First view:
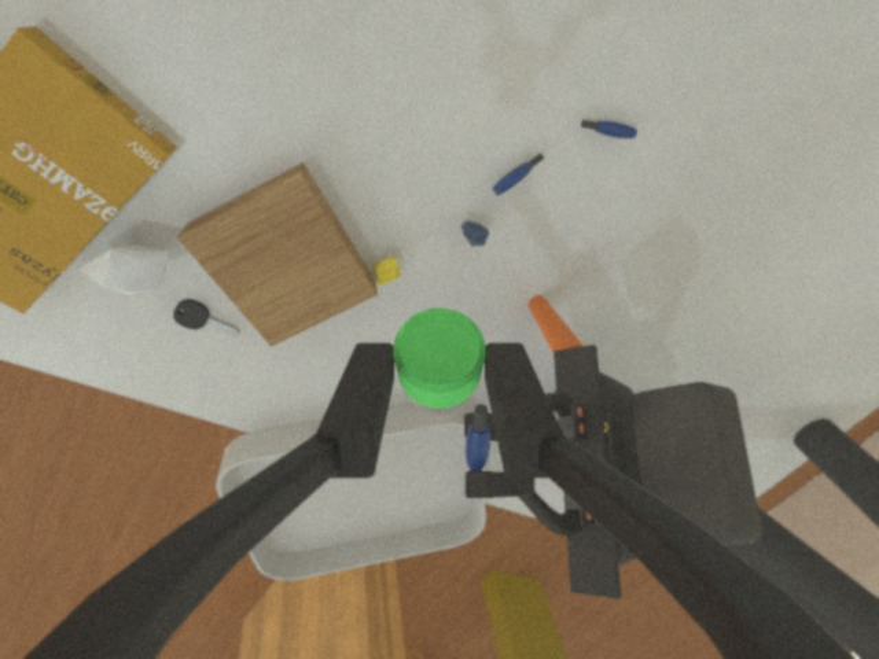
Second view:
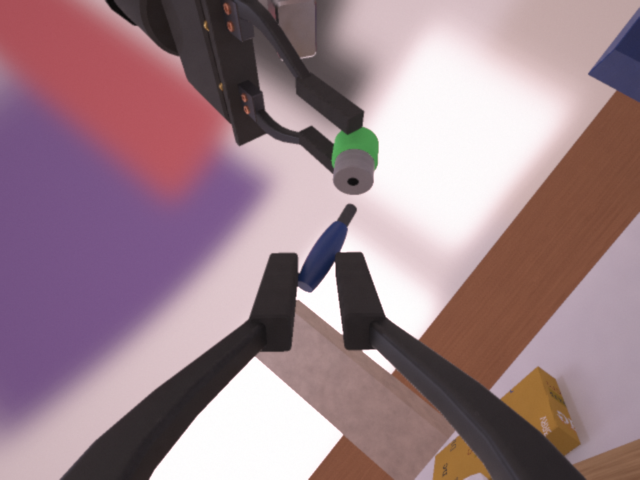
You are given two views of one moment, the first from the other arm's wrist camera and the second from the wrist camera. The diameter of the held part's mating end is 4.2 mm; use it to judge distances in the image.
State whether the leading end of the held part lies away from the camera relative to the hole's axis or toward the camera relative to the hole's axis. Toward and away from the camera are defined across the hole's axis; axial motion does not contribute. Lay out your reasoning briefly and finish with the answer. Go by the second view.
The second view: tip at [351, 207], hole at [353, 181]
The first view: tip at [481, 409], hole at [439, 383]
Let g be the gap along the axis, d the offset away from the second view's camera, and s the offset to the right in the second view
s ≈ 0.4 mm
In the second view it looks 8.6 mm out along the axis: 0.71 g + 0.7 d = 8.6
In the first view it looks 12.6 mm across the axis (right is positive): -1.0 d + 0.01 s = 12.6
Solving: g = 24.5 mm, d = -12.6 mm
So: toward

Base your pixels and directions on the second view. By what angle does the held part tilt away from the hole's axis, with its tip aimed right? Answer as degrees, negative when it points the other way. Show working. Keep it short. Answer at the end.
Tip at [351, 207]
30 mm back along its center line: [309, 278]
If it were straight, that would be at [344, 287]
The difference has a component of 35.7 px left
At about 3.47 px/mm, that's 35.7 / 3.47 = 10.3 mm
Its tail end leans asin(10.3 / 30) = 20° that way, so its tip points right
So: 20
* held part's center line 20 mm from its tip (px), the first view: [477, 445]
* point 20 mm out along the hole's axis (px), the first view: [439, 405]
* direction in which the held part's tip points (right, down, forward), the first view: [0.00, -0.71, -0.70]
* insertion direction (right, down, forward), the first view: [0.00, -0.43, -0.90]
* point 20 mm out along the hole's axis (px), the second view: [349, 220]
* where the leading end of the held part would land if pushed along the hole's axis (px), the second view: [356, 158]
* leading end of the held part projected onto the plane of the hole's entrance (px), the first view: [488, 382]
